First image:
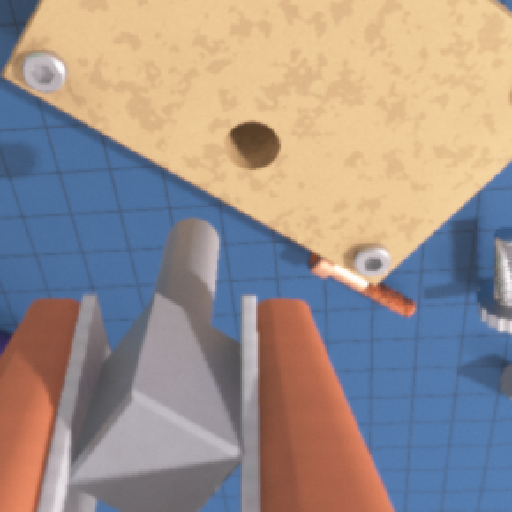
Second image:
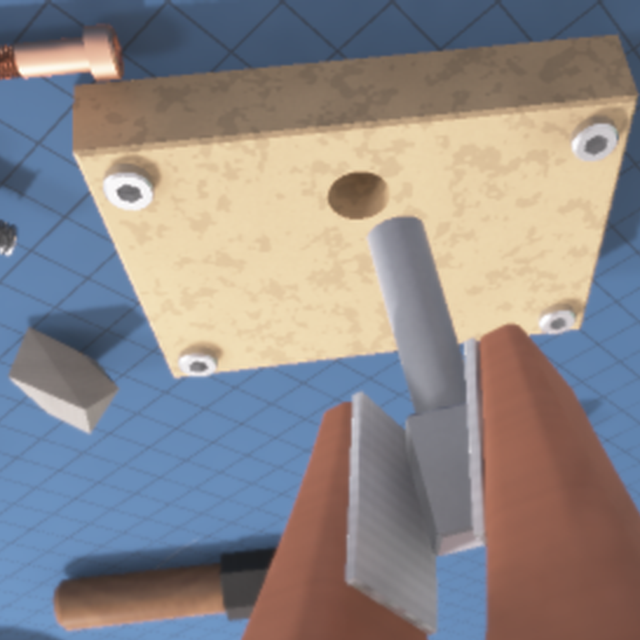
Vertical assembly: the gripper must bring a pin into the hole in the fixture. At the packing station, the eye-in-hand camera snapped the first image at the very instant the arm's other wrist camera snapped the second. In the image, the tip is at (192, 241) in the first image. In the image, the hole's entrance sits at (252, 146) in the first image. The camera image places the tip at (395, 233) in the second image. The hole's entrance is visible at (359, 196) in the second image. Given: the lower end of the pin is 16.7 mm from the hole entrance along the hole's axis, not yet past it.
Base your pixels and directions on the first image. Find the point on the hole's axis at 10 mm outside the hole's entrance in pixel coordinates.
(251, 181)

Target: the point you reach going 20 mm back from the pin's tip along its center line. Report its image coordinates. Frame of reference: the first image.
(179, 322)

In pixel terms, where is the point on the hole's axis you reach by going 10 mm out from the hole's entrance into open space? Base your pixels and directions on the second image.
(367, 249)

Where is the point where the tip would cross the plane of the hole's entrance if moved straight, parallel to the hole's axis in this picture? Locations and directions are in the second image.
(379, 139)

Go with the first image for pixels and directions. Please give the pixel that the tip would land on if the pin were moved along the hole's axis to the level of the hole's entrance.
(202, 177)

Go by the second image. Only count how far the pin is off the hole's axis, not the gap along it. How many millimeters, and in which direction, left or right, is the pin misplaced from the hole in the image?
4.1 mm, right

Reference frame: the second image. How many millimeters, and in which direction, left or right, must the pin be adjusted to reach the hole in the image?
4.1 mm, left

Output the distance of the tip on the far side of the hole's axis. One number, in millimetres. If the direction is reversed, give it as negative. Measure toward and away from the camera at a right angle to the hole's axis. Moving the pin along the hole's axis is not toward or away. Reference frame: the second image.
-9.5

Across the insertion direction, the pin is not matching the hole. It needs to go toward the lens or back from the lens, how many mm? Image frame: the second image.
Back from the lens, 9.5 mm.

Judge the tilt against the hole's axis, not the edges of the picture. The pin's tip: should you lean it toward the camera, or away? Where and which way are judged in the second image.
away

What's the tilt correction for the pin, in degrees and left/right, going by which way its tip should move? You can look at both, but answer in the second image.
6° right

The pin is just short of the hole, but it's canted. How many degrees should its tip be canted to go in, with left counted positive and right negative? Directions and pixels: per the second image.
-6°

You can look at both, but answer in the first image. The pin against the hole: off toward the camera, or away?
away

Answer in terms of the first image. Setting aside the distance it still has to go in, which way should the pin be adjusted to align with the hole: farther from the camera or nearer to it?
Nearer

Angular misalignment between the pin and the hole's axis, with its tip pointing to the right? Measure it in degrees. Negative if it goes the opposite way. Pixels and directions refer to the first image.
0
